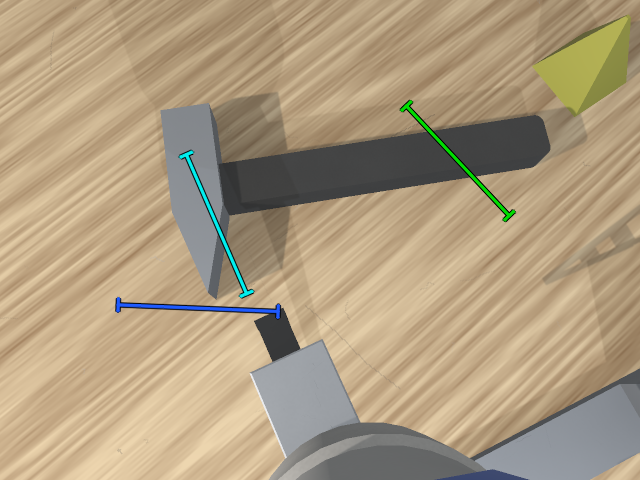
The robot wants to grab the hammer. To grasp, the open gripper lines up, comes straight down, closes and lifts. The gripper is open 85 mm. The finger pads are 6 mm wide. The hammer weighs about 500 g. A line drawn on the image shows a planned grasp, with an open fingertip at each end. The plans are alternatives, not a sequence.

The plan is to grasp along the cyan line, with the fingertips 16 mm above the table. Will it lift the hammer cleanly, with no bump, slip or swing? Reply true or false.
false

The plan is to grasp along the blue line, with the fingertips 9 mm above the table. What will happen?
The fingers miss it, and close on air.
